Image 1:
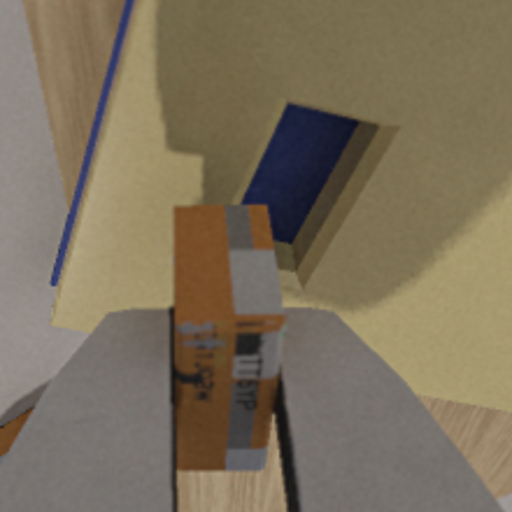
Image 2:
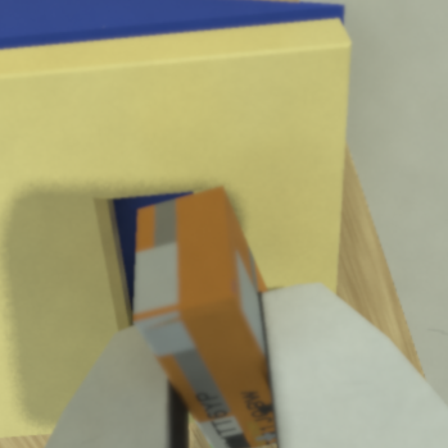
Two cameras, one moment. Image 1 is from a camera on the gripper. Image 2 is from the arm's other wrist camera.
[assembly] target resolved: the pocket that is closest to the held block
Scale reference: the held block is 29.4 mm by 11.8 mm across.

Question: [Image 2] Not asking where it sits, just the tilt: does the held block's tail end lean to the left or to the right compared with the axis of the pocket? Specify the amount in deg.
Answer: left, 1°
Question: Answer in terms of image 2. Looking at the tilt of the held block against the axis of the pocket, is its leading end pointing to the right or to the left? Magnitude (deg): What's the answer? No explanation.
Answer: right, 1°
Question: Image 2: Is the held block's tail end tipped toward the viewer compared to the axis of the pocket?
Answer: no
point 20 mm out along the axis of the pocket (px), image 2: [162, 378]
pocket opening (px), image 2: [159, 276]
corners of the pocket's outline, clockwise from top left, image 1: [288, 110], [383, 133], [296, 281], [215, 264]
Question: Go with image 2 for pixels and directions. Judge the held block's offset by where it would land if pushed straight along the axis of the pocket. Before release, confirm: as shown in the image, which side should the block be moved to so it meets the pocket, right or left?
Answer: Left
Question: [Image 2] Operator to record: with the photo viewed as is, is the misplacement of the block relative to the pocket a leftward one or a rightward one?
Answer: Rightward
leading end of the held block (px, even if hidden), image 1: [215, 280]
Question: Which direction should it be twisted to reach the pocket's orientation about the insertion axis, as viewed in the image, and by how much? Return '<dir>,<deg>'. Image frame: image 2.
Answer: clockwise,15
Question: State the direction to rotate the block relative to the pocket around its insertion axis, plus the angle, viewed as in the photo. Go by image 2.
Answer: clockwise, 15°
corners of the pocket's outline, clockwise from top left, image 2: [106, 205], [194, 198], [206, 337], [130, 343]
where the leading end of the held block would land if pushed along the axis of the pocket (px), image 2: [210, 227]
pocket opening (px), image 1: [292, 204]
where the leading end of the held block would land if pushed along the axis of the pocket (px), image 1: [214, 235]
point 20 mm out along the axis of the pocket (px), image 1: [308, 318]
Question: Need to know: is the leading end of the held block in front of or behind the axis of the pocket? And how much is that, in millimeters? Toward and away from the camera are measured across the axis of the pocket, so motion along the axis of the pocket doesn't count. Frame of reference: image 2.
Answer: in front, 9.6 mm
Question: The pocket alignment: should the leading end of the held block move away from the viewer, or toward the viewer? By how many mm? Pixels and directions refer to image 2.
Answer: away, 9.6 mm
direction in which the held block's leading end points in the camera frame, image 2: [0.00, -0.62, 0.78]
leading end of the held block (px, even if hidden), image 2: [214, 266]
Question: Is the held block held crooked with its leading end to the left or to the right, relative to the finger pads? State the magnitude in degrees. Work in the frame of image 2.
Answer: 0°
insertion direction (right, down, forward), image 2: [-0.02, -0.58, 0.81]
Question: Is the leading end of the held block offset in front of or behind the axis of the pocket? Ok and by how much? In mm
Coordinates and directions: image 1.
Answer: behind, 5.4 mm
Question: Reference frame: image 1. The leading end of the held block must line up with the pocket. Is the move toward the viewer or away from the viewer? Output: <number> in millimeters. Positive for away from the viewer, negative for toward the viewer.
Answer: -5.4
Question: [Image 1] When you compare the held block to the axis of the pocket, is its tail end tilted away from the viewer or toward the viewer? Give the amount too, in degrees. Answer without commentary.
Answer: toward, 2°
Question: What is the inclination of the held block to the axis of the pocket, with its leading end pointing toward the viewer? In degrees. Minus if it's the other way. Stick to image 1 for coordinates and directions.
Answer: -2
